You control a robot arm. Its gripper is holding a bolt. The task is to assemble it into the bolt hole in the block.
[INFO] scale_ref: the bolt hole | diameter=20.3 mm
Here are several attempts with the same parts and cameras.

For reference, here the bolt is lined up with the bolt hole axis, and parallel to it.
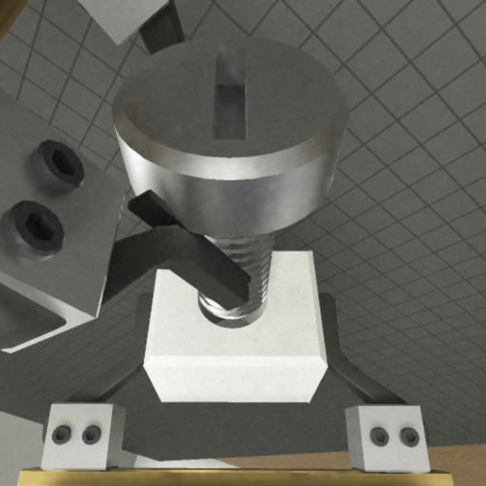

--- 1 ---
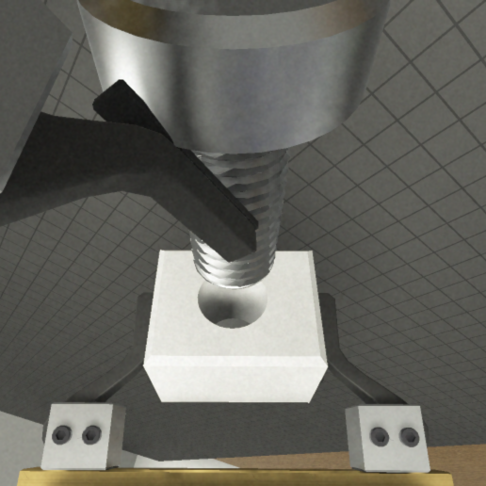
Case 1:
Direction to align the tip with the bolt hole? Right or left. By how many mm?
Left, 1 mm
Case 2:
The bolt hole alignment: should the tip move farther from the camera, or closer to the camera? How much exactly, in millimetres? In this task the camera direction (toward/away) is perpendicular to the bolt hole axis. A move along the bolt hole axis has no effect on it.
Farther, 2 mm
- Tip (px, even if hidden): (234, 257)
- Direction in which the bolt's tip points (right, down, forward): [0.00, 0.56, 0.83]

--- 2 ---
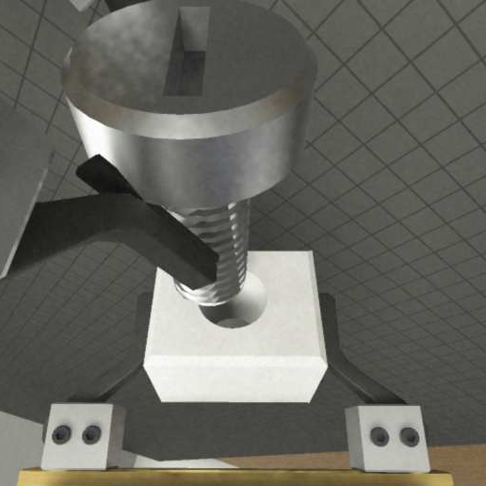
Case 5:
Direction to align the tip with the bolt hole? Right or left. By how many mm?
Right, 6 mm
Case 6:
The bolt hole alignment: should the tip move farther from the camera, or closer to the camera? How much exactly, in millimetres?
Closer, 1 mm
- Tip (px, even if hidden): (210, 276)
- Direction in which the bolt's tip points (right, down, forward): [0.00, 0.56, 0.83]

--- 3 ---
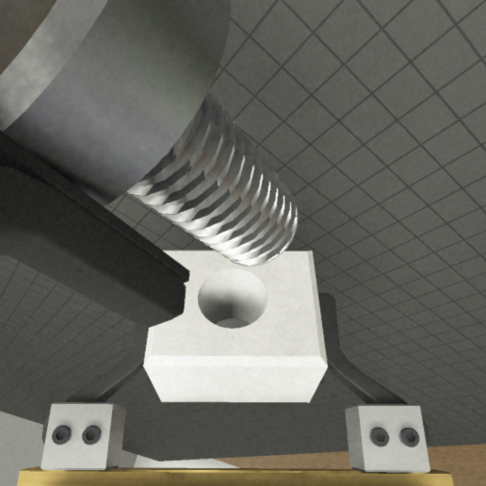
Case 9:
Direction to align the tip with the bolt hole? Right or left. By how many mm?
Left, 6 mm
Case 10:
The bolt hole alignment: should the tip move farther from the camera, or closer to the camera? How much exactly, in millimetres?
Farther, 1 mm
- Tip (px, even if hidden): (258, 225)
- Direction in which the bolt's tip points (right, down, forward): [0.49, 0.28, 0.82]

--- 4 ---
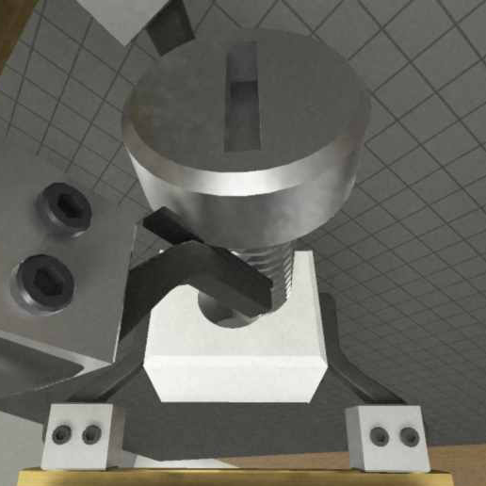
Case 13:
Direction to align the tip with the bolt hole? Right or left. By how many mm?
Left, 7 mm
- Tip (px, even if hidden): (256, 286)
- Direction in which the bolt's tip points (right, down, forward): [0.08, 0.51, 0.86]

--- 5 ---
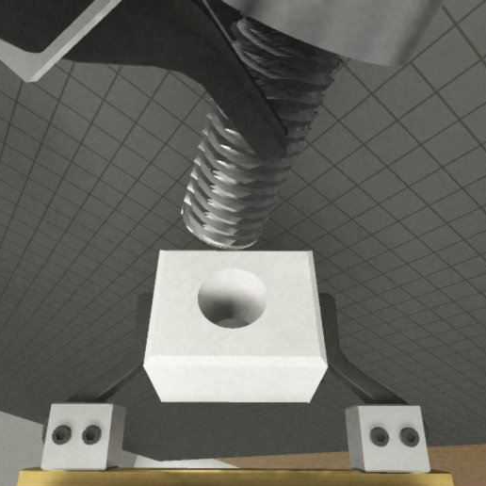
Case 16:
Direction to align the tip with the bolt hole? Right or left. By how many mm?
Right, 2 mm
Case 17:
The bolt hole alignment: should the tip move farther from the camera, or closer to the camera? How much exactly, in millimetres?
Closer, 4 mm
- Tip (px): (221, 221)
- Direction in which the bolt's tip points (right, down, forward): [-0.30, 0.65, 0.70]

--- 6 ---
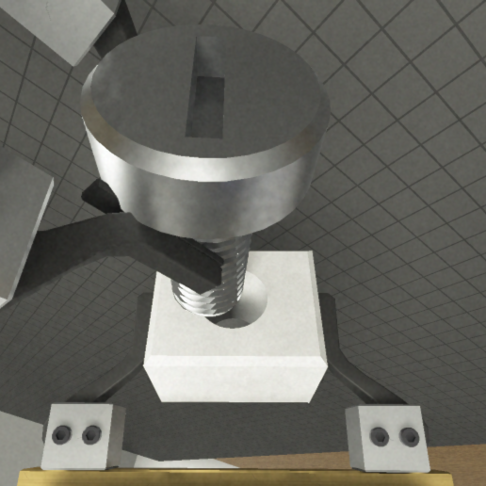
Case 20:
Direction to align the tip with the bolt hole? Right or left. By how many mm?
Right, 7 mm
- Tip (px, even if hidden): (208, 286)
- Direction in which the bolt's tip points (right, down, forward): [-0.06, 0.53, 0.84]
